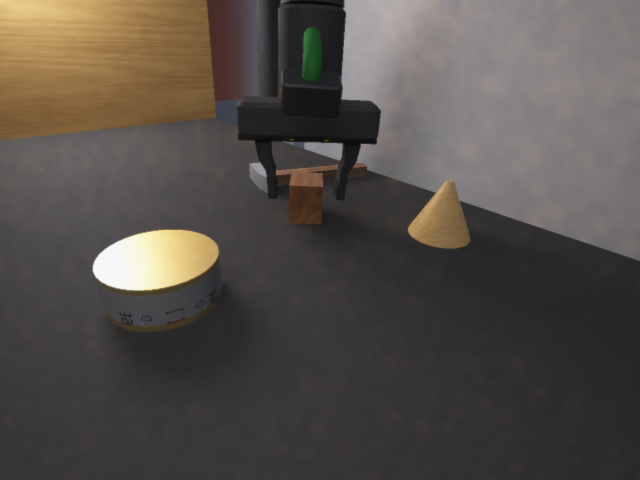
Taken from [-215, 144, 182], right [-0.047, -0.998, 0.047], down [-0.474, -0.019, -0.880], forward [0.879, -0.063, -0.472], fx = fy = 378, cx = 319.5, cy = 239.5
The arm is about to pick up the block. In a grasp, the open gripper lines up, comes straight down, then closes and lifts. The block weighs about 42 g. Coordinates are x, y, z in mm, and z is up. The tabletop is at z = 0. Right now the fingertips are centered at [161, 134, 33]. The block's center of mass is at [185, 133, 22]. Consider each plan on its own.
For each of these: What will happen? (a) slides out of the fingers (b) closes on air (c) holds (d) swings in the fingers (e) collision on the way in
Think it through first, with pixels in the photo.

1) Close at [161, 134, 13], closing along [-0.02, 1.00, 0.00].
Open fingertips: [277, 212] and [333, 213]
Their height above the table: 13 mm
Way in: clear.
The fingers overlap it by 30 mm from their tips.
Width at the pads: 35 mm
Once gripped, the pads press on it head-on.
Weight: about 42 g
Center of mass: [306, 197], 20 mm horizontally from the middle of where it's gripped
The pads can hold that.
Answer: c

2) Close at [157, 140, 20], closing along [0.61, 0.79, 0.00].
Open fingertips: [278, 201] and [324, 216]
Their height above the table: 20 mm
Way in: clear.
The fingers overlap it by 24 mm from their tips.
They meet a corner or a slope.
That's too steep for friction to hold.
Answer: a

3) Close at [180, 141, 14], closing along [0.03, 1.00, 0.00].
Open fingertips: [271, 204] and [325, 206]
Their height above the table: 14 mm
Way in: clear.
The fingers overlap it by 30 mm from their tips.
Width at the pads: 35 mm
Once gripped, the pads press on it head-on.
Weight: about 42 g
Center of mass: [306, 197], 4 mm horizontally from the middle of where it's gripped
The pads can hold that.
Answer: c

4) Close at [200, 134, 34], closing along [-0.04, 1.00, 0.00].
Open fingertips: [279, 182] and [332, 183]
Their height above the table: 34 mm
Way in: clear.
The fingers overlap it by 10 mm from their tips.
Width at the pads: 36 mm
Once gripped, the pads press on it head-on.
Weight: about 42 g
Center of mass: [306, 197], 16 mm horizontally from the middle of where it's gripped
The pads can hold that.
Answer: c

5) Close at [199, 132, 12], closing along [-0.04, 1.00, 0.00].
Open fingertips: [281, 201] and [332, 201]
Their height above the table: 12 mm
Way in: clear.
The fingers overlap it by 32 mm from their tips.
Width at the pads: 36 mm
Once gripped, the pads press on it head-on.
Weight: about 42 g
Center of mass: [306, 197], 16 mm horizontally from the middle of where it's gripped
The pads can hold that.
Answer: c

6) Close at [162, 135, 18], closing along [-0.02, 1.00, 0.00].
Open fingertips: [276, 208] and [332, 208]
Their height above the table: 18 mm
Way in: clear.
The fingers overlap it by 25 mm from their tips.
Width at the pads: 35 mm
Once gripped, the pads press on it head-on.
Weight: about 42 g
Center of mass: [306, 197], 20 mm horizontally from the middle of where it's gripped
The pads can hold that.
Answer: c

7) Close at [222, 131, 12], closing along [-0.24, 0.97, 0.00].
Open fingertips: [282, 194] and [330, 191]
Their height above the table: 12 mm
Way in: clear.
The fingers overlap it by 31 mm from their tips.
They meet a corner or a slope.
That's too steep for friction to hold.
Answer: a

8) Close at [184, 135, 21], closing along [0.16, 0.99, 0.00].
Open fingertips: [278, 195] and [331, 200]
Their height above the table: 21 mm
Way in: clear.
The fingers overlap it by 23 mm from their tips.
Width at the pads: 37 mm
Once gripped, the pads press on it head-on.
Weight: about 42 g
Center of mass: [306, 197], 0 mm horizontally from the middle of where it's gripped
The pads can hold that.
Answer: c
